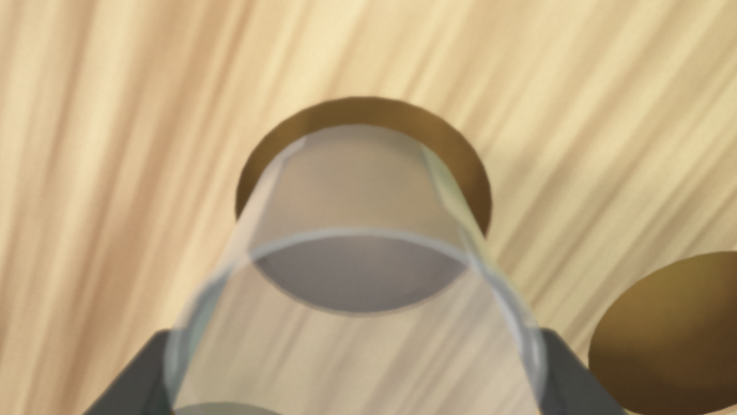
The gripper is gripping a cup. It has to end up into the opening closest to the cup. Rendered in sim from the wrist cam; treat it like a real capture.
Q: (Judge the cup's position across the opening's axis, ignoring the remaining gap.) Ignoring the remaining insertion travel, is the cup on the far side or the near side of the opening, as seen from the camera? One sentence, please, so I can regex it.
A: It is on the near side.
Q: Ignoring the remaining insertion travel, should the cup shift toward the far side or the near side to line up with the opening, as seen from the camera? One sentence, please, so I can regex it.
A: It should shift toward the far side.
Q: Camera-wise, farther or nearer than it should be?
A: Nearer
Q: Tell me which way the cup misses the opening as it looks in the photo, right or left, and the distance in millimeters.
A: Left, 1 millimeter
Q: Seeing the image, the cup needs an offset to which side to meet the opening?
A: The right
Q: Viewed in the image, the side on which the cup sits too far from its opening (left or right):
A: Left
